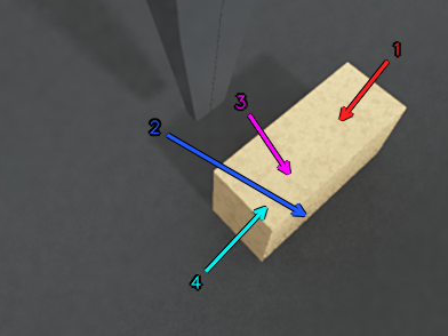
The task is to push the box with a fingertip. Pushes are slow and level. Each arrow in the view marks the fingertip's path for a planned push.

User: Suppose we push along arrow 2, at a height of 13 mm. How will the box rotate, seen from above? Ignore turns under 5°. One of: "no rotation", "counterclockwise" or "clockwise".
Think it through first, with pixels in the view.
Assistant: The push goes from (168, 135) to (303, 214).
In the view, it goes mostly right.
The center of mass is at (305, 160). Projected to the push's height, it's at (303, 166).
The push's line passes below the center of mass.
Pushing right, below the center of mass, turns it counterclockwise.
Answer: counterclockwise
